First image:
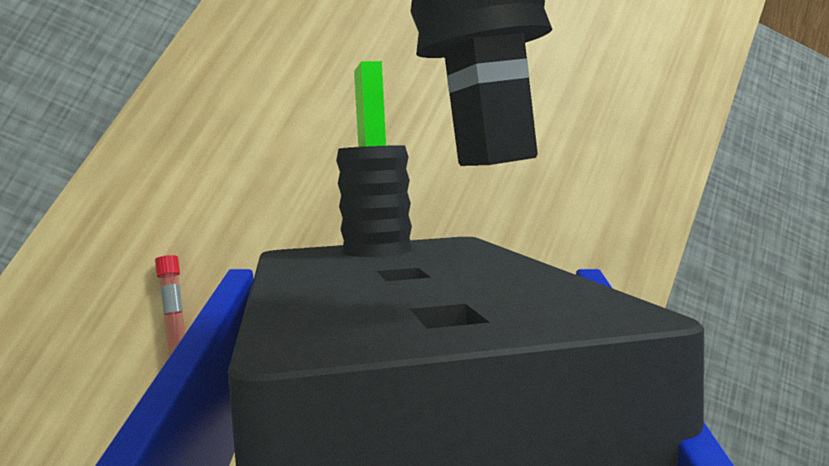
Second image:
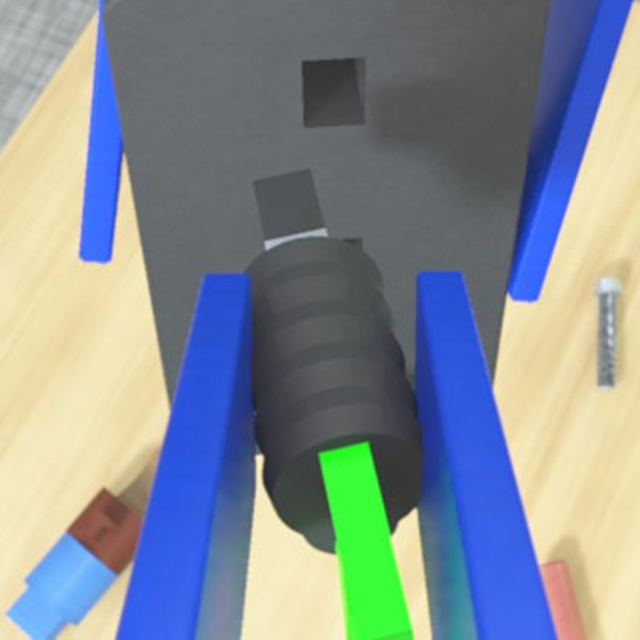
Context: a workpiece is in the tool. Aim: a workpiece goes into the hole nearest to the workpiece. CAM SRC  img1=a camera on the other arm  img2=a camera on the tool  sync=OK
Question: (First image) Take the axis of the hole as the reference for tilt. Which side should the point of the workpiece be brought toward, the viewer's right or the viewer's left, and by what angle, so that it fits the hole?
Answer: The viewer's left, 5°

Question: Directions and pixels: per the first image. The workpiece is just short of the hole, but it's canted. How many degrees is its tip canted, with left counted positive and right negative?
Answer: -5°

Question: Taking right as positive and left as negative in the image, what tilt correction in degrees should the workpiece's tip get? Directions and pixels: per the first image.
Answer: -5°

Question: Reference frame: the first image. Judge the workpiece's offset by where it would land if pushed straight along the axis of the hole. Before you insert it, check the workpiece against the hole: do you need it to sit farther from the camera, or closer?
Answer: Closer

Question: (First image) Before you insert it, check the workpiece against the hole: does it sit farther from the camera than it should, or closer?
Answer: Farther

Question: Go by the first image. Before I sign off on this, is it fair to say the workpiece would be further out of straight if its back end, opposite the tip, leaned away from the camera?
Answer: No

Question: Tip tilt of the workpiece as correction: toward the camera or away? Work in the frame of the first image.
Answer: As correction, the tip should be tilted 2° toward the camera.

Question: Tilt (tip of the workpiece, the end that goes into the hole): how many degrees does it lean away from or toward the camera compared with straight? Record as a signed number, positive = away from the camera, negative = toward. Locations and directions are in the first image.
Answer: 2°

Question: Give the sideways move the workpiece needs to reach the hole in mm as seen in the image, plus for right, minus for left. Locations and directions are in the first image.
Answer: -5.3 mm
